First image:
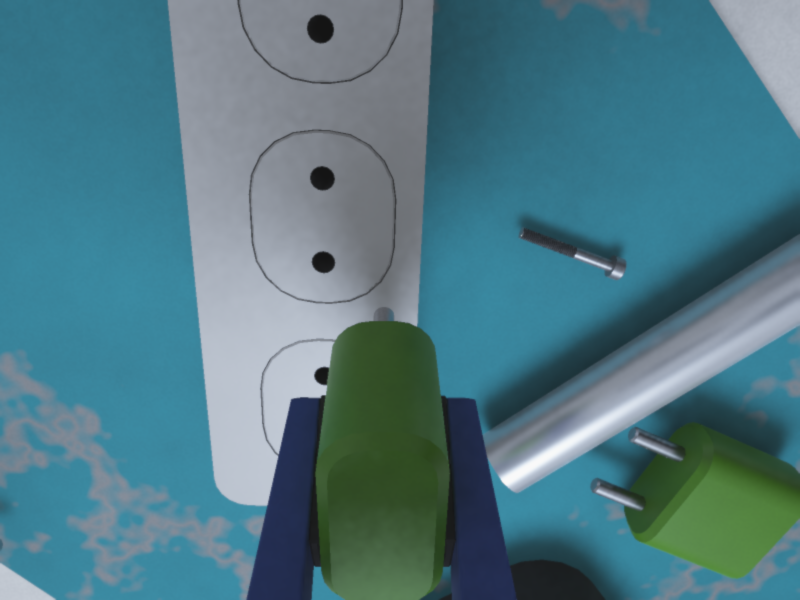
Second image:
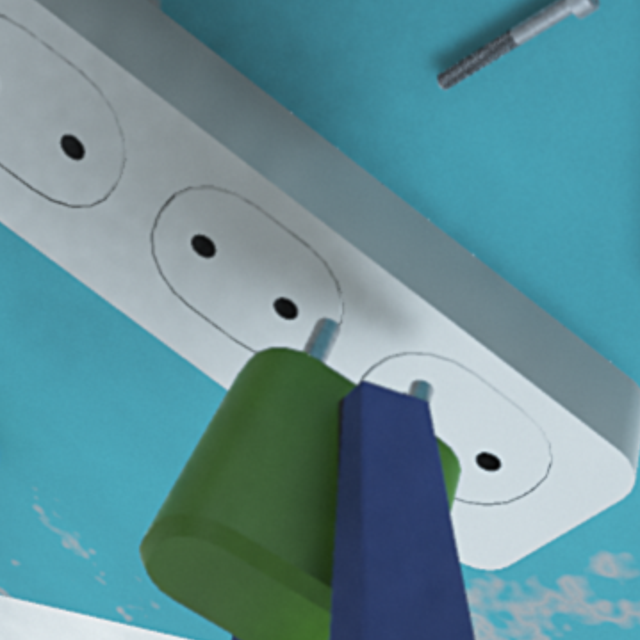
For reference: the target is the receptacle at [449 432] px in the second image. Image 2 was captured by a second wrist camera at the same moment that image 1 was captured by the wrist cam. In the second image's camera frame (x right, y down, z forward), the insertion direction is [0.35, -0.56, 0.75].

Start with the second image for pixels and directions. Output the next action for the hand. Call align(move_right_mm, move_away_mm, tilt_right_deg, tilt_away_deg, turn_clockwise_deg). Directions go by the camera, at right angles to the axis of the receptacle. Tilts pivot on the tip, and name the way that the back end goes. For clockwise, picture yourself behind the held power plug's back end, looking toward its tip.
align(17.4, 19.9, -5, 0, 1)
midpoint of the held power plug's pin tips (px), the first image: (383, 352)
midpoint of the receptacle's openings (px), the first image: (325, 409)
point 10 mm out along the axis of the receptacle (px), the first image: (320, 433)
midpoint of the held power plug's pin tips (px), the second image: (376, 356)
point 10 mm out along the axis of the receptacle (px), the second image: (434, 469)
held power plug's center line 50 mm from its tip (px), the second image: (272, 614)
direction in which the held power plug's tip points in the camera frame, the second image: [0.27, -0.60, 0.75]
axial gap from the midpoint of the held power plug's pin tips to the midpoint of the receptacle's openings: 10.6 mm
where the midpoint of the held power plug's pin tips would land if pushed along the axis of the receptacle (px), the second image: (396, 320)
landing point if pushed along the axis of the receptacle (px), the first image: (384, 330)
